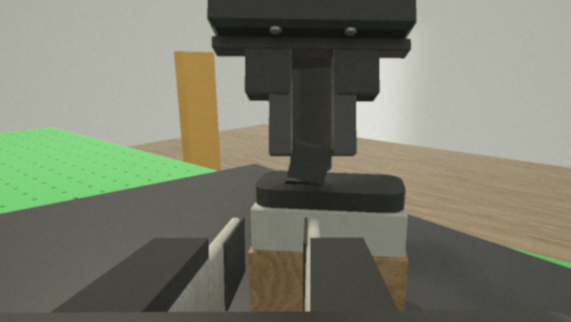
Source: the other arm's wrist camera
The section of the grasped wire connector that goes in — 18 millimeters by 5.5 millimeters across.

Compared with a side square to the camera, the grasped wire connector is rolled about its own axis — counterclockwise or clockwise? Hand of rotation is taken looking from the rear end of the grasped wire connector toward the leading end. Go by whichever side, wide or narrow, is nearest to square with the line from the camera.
Counterclockwise

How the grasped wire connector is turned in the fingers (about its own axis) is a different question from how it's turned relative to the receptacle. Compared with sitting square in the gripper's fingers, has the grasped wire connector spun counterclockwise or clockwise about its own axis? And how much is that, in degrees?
0 degrees

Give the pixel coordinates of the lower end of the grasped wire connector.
(305, 179)

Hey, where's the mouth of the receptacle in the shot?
(303, 183)

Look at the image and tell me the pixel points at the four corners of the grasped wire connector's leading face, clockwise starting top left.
(287, 173), (322, 181), (323, 185), (286, 176)

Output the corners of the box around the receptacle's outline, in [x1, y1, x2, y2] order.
[283, 180, 323, 185]

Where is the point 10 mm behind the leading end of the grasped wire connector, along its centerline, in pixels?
(310, 160)

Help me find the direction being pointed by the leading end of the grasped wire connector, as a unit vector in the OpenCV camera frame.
[-0.26, 0.92, 0.29]

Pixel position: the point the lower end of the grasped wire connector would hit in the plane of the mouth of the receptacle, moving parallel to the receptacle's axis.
(305, 184)

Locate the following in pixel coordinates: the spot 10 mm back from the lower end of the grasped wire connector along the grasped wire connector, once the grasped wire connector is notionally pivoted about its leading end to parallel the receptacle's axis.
(305, 159)
